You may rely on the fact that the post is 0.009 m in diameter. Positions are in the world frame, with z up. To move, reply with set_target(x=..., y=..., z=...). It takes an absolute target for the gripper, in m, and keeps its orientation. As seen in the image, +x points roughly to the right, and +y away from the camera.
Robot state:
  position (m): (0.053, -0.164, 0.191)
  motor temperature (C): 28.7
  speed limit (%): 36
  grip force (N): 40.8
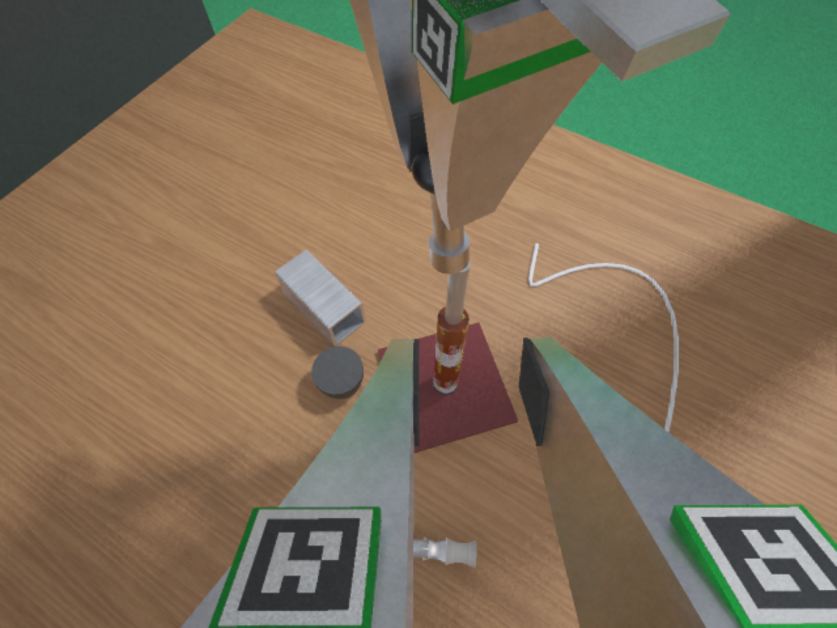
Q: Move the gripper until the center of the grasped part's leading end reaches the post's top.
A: set_target(x=0.057, y=-0.162, z=0.187)
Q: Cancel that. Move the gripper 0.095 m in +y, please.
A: set_target(x=0.053, y=-0.069, z=0.191)
